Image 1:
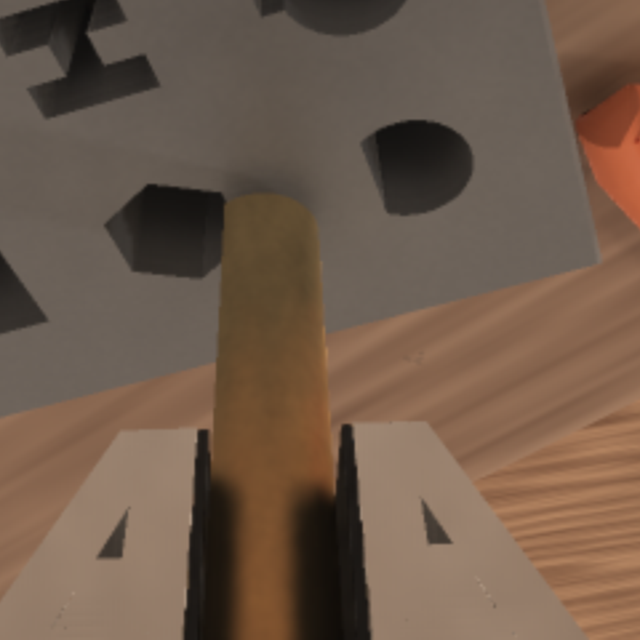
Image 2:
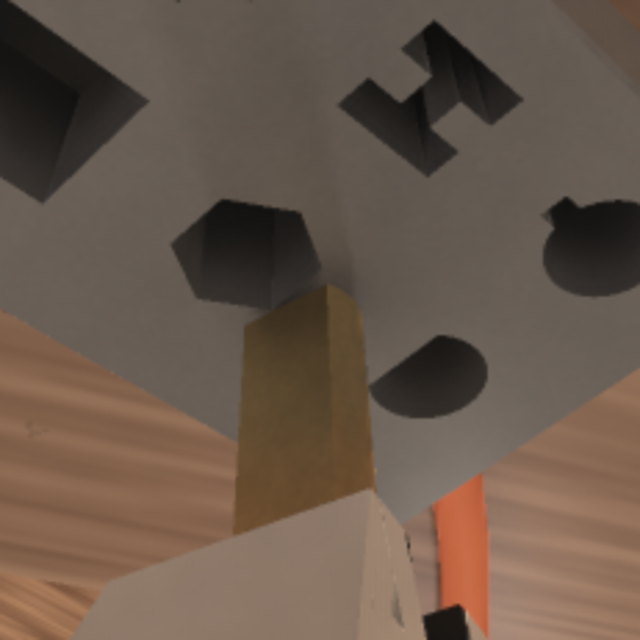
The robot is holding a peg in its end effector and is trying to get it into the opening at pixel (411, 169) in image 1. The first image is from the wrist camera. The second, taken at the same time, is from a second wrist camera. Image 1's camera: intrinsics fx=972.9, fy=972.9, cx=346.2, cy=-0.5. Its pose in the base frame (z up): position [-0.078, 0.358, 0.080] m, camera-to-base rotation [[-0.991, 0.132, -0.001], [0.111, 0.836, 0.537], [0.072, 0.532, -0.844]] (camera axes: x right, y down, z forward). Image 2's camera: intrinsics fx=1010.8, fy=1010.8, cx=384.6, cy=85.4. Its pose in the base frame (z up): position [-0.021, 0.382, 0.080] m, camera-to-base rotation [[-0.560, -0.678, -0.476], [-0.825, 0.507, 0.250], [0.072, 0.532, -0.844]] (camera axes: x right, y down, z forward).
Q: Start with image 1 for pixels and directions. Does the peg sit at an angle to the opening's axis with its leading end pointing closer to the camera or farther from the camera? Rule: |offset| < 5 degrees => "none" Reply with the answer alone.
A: none
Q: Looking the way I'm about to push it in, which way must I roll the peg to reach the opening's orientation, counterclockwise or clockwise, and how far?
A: Counterclockwise, 14°.
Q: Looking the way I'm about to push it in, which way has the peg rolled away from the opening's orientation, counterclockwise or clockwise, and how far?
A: Clockwise, 14°.
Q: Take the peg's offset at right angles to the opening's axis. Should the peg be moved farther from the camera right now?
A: No
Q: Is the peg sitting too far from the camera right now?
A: Yes
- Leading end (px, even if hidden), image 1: [262, 230]
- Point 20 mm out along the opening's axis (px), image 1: [450, 378]
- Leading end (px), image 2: [303, 319]
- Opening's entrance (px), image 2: [428, 378]
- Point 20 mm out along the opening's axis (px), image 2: [459, 602]
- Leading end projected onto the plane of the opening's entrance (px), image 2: [303, 311]
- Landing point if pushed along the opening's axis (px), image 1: [262, 222]
